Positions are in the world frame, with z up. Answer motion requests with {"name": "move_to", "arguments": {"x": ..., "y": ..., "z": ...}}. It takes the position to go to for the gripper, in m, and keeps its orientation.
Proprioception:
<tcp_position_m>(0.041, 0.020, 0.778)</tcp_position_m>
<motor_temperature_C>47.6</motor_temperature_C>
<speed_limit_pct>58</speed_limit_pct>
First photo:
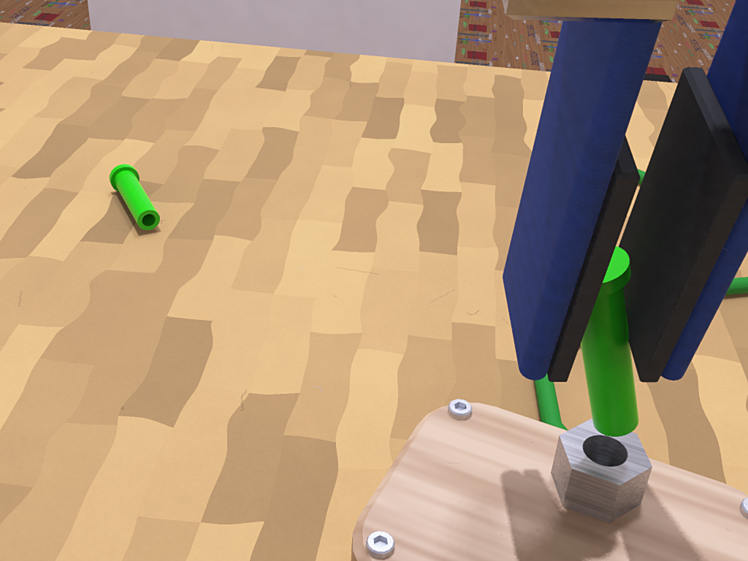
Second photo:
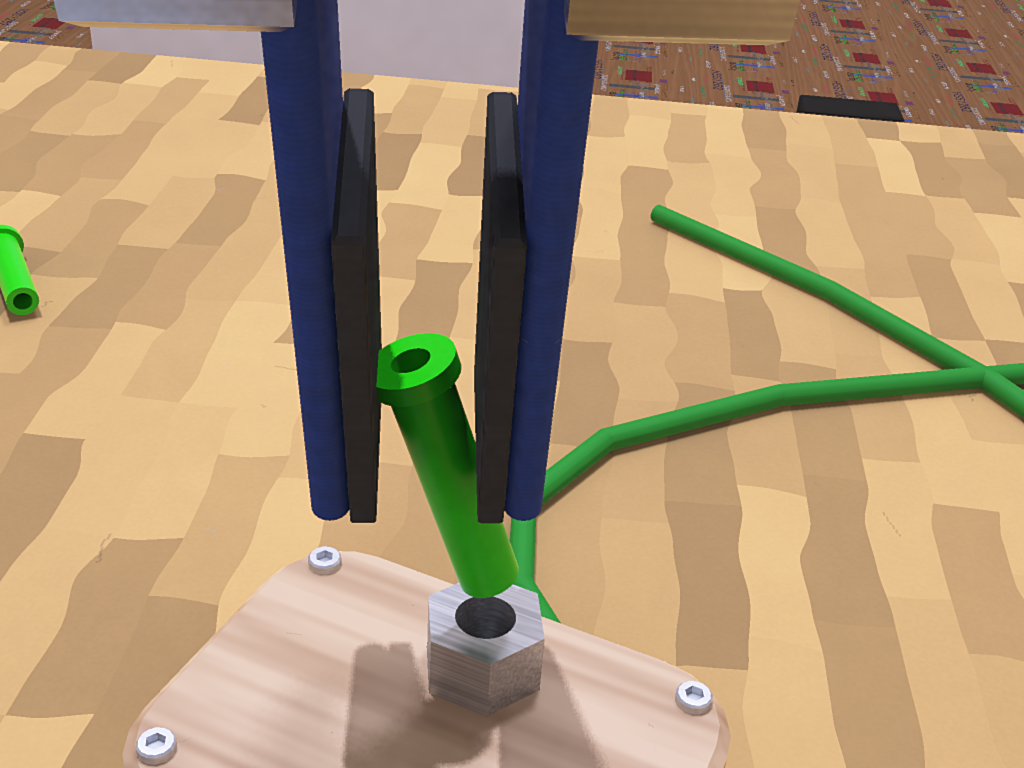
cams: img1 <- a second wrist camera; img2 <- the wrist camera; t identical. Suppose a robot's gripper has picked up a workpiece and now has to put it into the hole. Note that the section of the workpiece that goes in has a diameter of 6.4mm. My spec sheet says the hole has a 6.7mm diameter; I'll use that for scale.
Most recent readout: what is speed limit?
58%
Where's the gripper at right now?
(0.041, 0.020, 0.778)
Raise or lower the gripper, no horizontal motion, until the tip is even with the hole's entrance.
{"name": "move_to", "arguments": {"x": 0.041, "y": 0.020, "z": 0.771}}
